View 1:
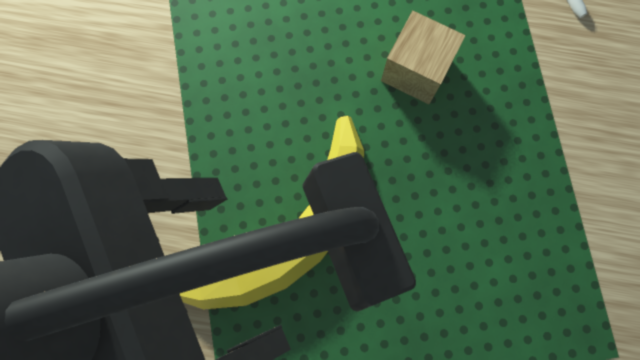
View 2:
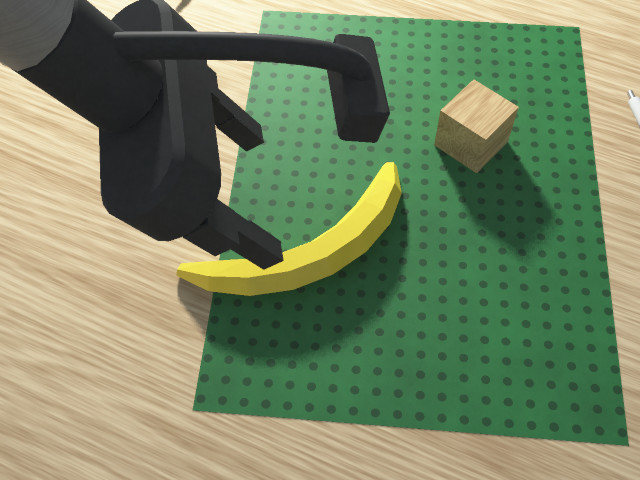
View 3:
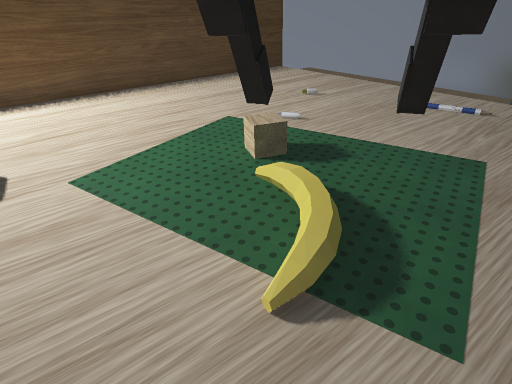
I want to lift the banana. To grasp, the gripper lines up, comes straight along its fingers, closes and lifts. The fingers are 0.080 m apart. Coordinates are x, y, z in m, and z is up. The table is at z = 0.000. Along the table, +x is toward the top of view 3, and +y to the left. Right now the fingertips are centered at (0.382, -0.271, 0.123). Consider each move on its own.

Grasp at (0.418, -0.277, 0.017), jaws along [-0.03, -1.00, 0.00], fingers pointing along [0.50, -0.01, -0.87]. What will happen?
It's held firmly, and lifts cleanly.

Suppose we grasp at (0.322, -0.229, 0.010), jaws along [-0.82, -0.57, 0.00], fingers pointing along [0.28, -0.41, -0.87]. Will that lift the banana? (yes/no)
no

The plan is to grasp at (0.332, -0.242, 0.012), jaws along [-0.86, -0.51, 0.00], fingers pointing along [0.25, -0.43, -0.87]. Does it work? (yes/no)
no

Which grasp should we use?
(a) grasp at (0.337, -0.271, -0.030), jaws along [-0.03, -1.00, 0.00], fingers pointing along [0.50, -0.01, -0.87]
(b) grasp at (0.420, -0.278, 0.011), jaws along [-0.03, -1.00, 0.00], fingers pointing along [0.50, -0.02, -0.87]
(b)

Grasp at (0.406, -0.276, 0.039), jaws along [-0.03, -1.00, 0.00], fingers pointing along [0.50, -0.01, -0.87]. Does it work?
No

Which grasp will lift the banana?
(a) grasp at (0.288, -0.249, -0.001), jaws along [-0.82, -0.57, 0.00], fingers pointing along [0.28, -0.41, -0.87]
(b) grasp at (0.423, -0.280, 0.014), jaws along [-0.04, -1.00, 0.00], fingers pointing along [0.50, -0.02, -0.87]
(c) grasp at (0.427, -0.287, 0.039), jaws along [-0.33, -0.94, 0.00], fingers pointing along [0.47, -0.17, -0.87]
(b)
